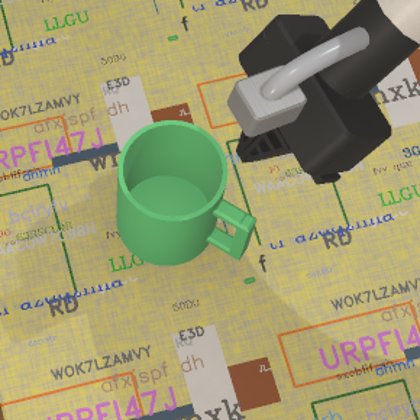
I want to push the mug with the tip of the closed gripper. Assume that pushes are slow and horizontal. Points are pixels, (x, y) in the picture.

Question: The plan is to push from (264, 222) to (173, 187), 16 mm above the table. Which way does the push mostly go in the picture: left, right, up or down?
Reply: left

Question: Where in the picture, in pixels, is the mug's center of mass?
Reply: (176, 203)

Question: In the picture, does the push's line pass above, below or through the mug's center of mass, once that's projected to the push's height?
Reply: Above it

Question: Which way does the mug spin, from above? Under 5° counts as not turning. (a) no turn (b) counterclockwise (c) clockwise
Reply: b
